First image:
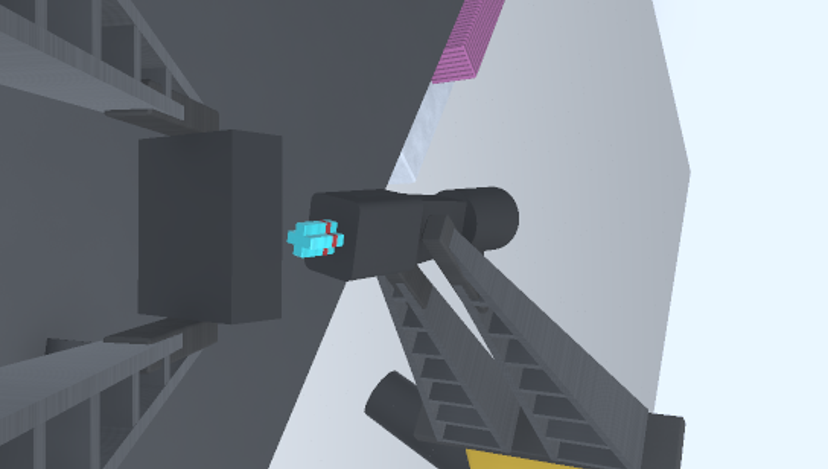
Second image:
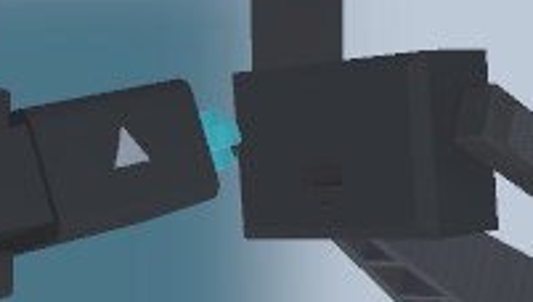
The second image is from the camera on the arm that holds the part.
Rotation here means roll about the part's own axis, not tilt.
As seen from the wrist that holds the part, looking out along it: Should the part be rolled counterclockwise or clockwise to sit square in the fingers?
Clockwise
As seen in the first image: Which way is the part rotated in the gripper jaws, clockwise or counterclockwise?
Clockwise
